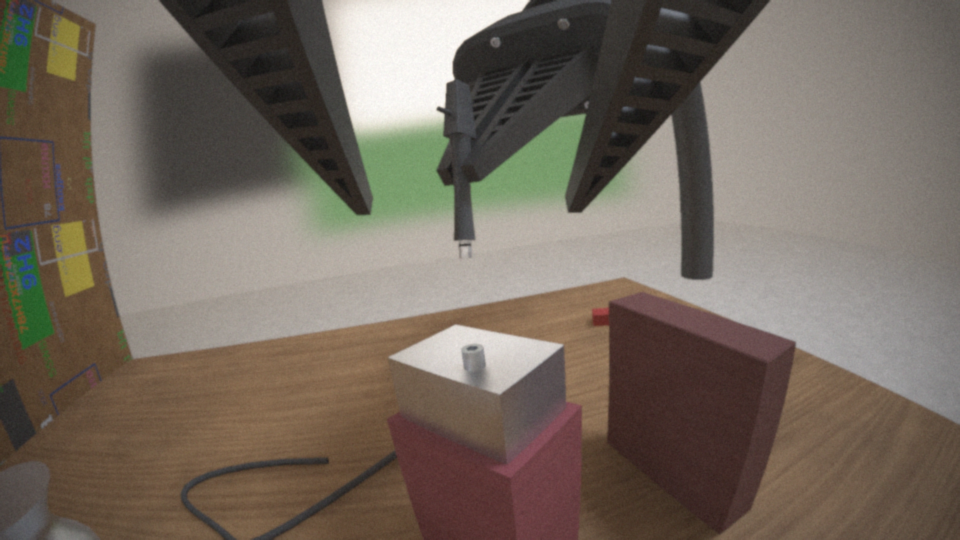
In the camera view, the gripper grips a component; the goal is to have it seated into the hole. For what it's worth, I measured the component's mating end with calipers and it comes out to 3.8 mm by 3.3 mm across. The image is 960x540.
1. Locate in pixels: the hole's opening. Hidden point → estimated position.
(472, 348)

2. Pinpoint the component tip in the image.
(465, 258)

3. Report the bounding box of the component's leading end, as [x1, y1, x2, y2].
[459, 257, 471, 258]

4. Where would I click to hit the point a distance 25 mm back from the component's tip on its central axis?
(461, 174)

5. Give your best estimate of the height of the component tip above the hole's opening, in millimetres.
26.5

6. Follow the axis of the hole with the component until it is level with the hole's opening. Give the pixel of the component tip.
(476, 341)

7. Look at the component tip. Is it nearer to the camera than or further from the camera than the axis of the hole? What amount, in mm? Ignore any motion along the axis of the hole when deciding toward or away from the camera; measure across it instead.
4.5 mm further

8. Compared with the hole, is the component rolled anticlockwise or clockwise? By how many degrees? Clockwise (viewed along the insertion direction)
Can't tell exactly from this view: somewhere between 17.0 degrees clockwise and 19.0 degrees anticlockwise. I'd look again from closer, or from another side.

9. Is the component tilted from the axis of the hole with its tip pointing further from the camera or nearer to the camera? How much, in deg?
10.9 degrees nearer

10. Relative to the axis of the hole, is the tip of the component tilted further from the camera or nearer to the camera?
Nearer
